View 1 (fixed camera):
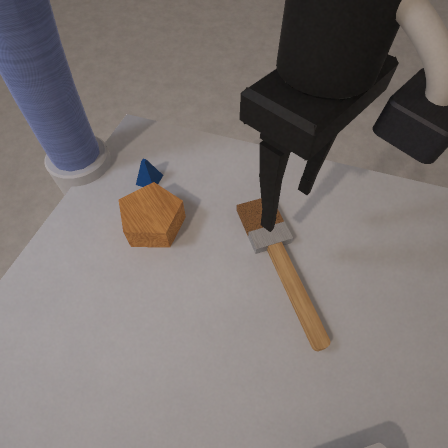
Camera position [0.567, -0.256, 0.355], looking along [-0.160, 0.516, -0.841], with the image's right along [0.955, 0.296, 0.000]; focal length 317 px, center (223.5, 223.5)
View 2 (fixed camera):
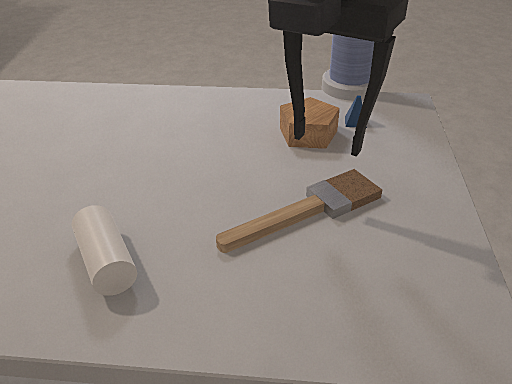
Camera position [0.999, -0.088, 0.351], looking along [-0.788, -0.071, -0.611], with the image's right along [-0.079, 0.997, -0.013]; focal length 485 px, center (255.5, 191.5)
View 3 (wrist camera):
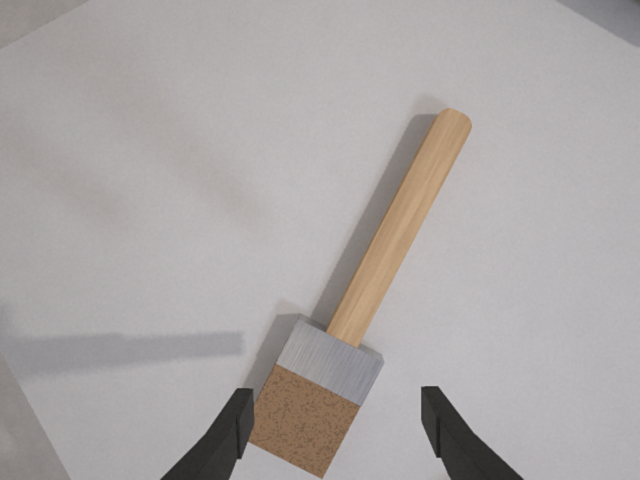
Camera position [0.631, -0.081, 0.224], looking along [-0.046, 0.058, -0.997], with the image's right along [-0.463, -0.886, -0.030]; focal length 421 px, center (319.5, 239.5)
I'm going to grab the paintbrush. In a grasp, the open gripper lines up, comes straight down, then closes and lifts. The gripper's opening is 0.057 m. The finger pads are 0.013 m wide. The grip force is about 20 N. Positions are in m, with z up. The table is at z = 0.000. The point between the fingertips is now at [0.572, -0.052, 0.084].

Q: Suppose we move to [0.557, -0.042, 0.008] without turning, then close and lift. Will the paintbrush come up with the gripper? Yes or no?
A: No

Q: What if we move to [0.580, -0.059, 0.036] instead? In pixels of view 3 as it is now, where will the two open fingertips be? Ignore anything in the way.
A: [277, 336] and [403, 334]

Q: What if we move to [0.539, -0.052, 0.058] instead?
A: [303, 445] and [443, 444]
